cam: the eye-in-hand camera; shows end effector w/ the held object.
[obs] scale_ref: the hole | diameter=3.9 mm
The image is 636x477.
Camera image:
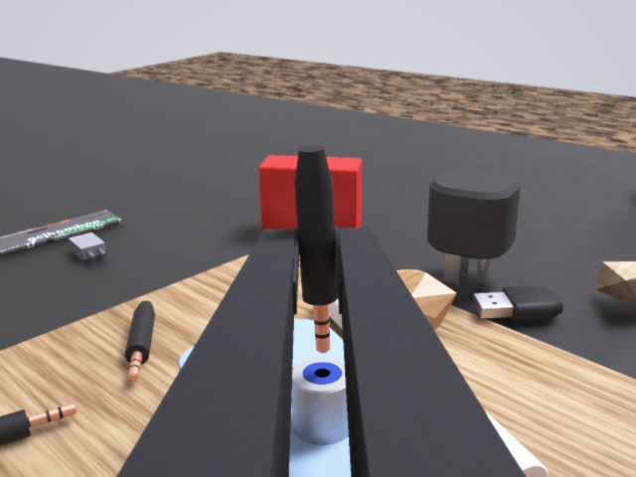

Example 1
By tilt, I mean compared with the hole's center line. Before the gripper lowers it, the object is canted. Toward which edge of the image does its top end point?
Left
